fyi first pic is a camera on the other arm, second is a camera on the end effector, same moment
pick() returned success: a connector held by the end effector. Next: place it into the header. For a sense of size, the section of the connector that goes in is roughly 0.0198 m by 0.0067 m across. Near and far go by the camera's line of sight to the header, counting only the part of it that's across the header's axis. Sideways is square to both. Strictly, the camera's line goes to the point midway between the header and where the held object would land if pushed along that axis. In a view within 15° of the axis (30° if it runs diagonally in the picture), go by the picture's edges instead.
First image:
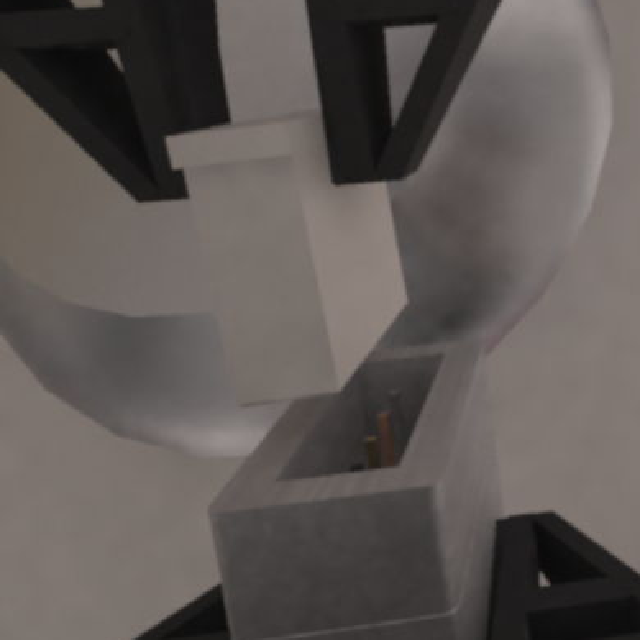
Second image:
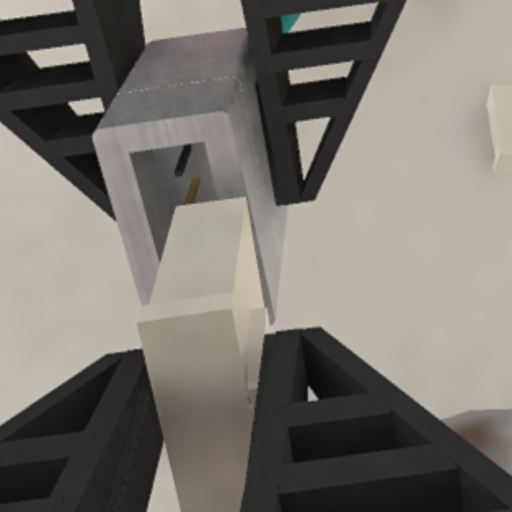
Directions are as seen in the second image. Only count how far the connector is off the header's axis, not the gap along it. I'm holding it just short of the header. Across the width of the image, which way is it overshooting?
To the right.
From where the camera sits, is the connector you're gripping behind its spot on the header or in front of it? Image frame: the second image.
Behind
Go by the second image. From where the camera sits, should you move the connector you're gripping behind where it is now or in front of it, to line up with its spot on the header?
In front
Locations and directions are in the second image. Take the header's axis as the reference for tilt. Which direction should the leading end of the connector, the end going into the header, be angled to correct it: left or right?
right
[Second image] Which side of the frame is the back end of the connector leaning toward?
Right
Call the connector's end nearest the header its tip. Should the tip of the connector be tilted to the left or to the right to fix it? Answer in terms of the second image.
The tip should be tilted to the right.
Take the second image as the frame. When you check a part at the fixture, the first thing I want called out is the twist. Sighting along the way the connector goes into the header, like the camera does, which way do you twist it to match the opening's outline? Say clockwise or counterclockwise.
counterclockwise
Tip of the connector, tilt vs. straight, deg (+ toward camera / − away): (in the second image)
-2°
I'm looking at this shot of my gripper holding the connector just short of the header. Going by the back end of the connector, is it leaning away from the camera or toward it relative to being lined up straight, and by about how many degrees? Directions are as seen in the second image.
Toward the camera, 2°
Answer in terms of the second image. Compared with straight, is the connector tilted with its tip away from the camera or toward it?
It's tilted with its tip away from the camera.
